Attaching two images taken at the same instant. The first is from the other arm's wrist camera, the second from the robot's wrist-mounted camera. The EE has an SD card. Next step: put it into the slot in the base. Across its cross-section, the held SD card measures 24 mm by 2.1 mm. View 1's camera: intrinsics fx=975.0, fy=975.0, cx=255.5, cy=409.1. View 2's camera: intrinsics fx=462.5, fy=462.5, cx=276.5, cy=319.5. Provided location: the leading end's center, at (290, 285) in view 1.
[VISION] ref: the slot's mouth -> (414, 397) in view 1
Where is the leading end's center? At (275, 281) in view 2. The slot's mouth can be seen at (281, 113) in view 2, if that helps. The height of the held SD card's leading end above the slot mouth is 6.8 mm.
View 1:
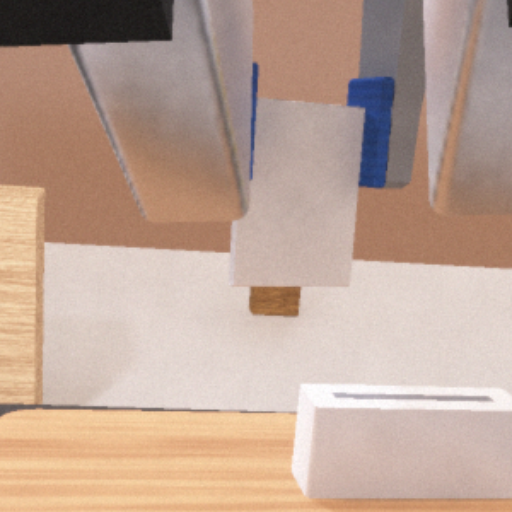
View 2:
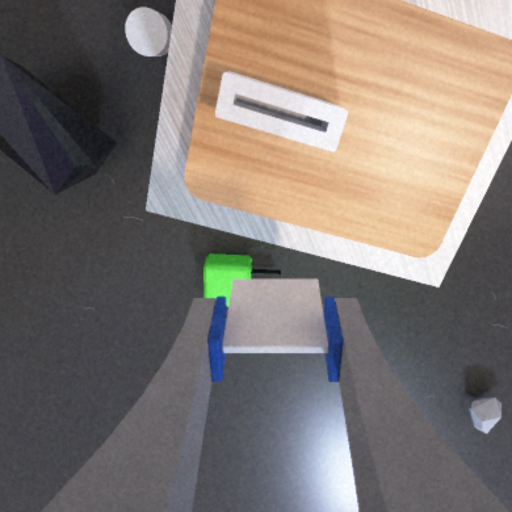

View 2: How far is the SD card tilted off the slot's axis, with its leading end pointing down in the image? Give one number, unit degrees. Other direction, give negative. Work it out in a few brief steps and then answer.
Leading end at (275, 281)
30 mm back along its center line: (275, 344)
If it were straight, that would be at (277, 336)
The difference has a component of 8.9 px down in the image
At about 3.72 px/mm, that's 8.9 / 3.72 = 2.4 mm
Its rear end leans asin(2.4 / 30) = 5° that way, so its leading end points up in the image
Final answer: -5
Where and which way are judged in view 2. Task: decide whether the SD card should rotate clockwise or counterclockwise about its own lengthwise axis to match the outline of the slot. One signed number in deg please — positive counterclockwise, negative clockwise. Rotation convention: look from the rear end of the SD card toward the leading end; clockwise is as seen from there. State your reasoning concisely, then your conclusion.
Across its leading end, its midline runs from (233, 281) to (317, 281)
Matched to the slot, that would run from (234, 271) to (315, 291)
So it's rolled about 16° counterclockwise
Final answer: -16
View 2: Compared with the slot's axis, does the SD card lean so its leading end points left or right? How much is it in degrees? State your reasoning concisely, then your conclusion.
Leading end at (275, 281)
30 mm back along its center line: (275, 344)
If it were straight, that would be at (277, 336)
The difference has a component of 2.0 px left
At about 4.36 px/mm, that's 2.0 / 4.36 = 0.5 mm
Its rear end leans asin(0.5 / 30) = 1° that way, so its leading end points right
Final answer: right, 1°
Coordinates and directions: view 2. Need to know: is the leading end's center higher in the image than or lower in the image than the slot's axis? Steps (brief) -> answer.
Leading end at (275, 281), slot at (281, 113)
Gap along the axis ≈ 6.8 mm
Pushed straight in, it lands at (275, 272)
Its miss has a component of 157.4 px down in the image
Scale that way ≈ 3.64 px/mm
Offset = 157.4 / 3.64 = 43.2 mm
Final answer: lower
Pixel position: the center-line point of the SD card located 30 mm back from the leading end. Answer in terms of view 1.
(302, 114)
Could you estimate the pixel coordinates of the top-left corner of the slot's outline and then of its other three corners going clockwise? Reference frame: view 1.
(331, 392), (488, 396), (495, 401), (335, 398)
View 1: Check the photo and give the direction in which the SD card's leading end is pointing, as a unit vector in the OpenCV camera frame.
[-0.06, 0.97, 0.25]
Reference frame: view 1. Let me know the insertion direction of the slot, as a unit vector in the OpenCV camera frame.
[-0.08, 0.94, 0.33]
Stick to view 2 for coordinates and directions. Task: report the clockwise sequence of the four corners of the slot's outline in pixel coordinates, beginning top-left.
(235, 93), (329, 122), (326, 132), (232, 104)
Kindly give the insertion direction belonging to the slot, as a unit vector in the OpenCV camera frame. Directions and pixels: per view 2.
[-0.02, -0.49, 0.87]
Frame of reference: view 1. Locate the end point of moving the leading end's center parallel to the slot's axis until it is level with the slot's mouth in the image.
(287, 322)
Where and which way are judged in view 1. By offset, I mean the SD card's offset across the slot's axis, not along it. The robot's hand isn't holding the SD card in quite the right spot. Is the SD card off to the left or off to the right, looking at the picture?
It's off to the left.
